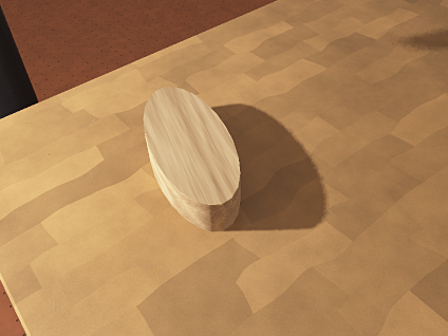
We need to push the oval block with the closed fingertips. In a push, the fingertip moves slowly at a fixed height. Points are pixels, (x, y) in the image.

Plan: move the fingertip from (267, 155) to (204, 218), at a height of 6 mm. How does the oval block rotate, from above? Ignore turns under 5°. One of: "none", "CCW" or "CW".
CW
